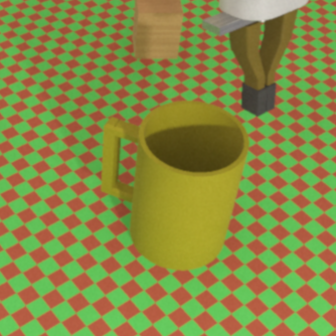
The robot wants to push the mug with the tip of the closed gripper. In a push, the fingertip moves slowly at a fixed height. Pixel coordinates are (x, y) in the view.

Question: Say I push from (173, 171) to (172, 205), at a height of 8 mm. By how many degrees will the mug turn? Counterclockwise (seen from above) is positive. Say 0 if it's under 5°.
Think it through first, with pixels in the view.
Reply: In the view, it goes mostly down.
The center of mass is at (175, 190). Projected to the push's height, it's at (170, 222).
The push's line passes through the center of mass.
Pushing down, through the center of mass, slides it with almost no turn.
Answer: 0
